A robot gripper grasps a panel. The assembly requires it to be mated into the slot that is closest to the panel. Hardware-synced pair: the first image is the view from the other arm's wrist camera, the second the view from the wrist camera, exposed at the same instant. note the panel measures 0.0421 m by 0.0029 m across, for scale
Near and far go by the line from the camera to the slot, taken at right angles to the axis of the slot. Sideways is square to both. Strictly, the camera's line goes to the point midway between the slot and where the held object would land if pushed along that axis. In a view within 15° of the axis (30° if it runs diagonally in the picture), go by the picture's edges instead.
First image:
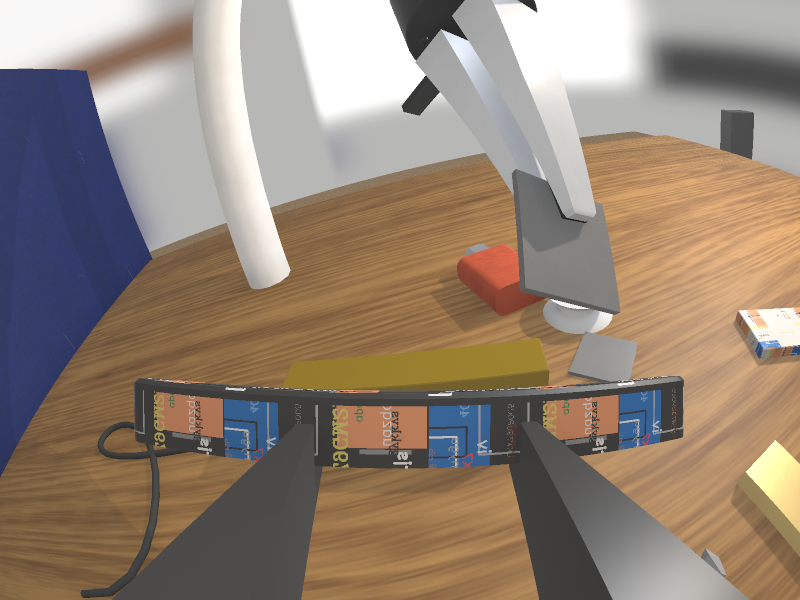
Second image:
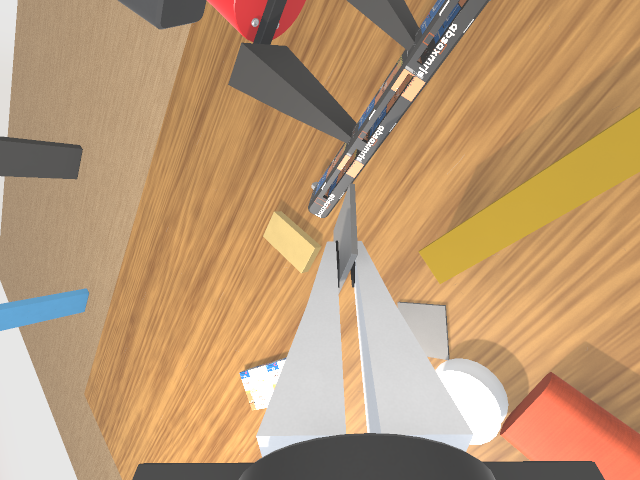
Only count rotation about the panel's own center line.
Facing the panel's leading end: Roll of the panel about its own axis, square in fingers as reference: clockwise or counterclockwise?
Counterclockwise
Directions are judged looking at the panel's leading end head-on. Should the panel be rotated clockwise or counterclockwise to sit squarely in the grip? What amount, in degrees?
Clockwise, 12°
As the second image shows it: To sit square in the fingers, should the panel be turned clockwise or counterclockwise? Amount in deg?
Counterclockwise, 12°
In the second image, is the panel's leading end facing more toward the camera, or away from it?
Away
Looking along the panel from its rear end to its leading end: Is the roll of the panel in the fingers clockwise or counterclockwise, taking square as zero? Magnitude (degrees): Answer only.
Clockwise, 12°
